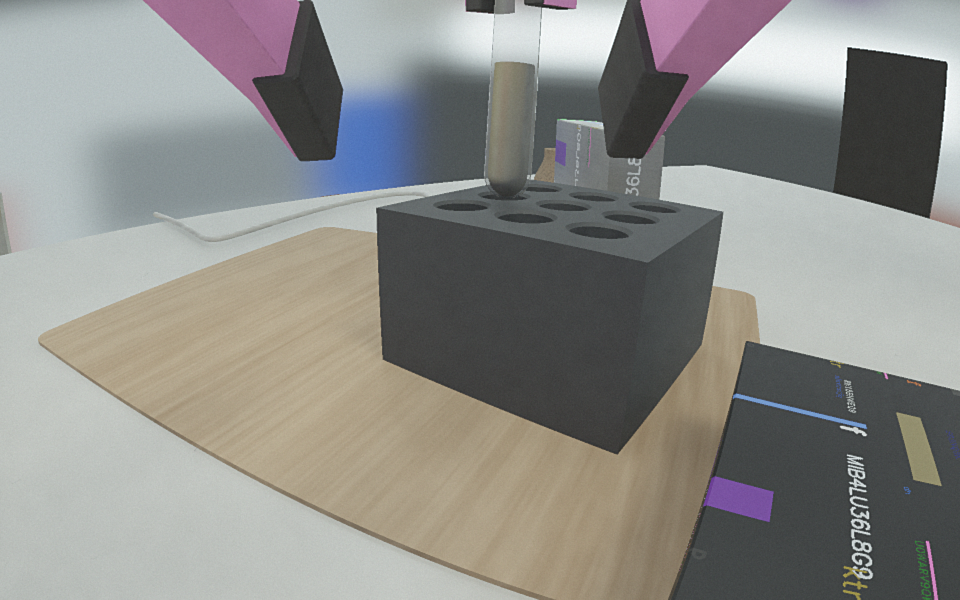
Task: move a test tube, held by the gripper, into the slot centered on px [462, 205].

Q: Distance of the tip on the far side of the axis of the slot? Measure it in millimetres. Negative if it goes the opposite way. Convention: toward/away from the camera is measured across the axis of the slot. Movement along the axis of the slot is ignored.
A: -0.5
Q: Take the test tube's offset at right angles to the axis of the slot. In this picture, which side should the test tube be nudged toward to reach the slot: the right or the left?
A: It should be nudged toward the left.
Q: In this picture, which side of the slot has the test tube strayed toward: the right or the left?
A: It has strayed toward the right.
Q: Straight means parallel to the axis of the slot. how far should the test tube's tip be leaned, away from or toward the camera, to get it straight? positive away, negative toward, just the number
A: +4°
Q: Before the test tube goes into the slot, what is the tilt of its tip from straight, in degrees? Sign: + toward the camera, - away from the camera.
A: +4°
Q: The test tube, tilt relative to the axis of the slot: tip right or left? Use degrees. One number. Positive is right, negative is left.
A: -2
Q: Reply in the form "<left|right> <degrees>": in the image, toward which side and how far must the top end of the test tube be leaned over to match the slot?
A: left 2
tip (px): (505, 198)
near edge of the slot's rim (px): (461, 210)
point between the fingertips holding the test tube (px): (519, 9)
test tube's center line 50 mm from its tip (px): (514, 66)
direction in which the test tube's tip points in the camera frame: [-0.06, 0.95, 0.29]
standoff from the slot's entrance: 3.2 mm
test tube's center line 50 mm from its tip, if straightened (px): (510, 65)
